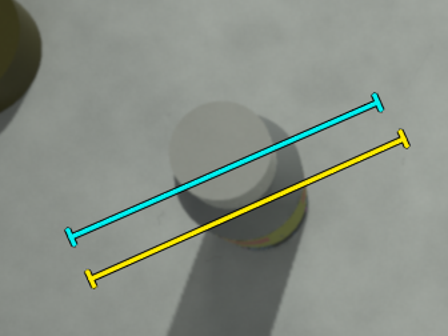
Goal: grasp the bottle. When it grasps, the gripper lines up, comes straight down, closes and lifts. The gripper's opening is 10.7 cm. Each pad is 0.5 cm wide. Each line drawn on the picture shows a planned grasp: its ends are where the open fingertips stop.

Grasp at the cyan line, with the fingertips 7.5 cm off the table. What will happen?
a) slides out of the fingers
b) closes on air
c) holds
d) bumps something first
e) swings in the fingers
c
